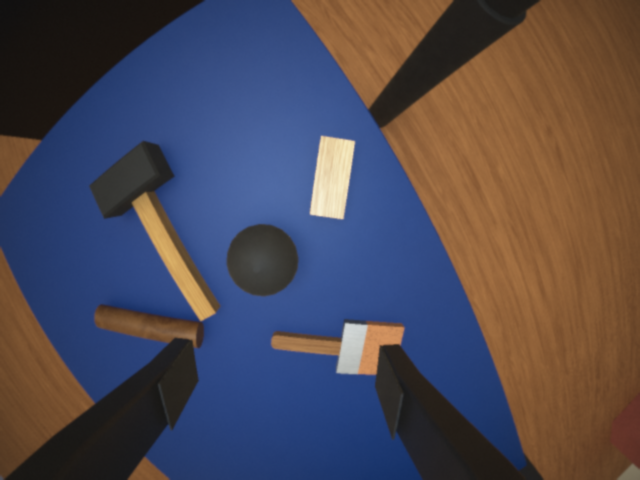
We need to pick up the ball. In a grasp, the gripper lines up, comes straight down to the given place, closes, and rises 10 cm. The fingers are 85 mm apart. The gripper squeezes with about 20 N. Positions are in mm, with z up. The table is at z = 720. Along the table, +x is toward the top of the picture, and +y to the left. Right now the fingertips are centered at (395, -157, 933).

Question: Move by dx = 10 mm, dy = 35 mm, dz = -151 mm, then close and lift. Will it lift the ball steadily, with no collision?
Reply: No

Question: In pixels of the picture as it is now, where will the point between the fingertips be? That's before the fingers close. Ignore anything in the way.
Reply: (258, 266)
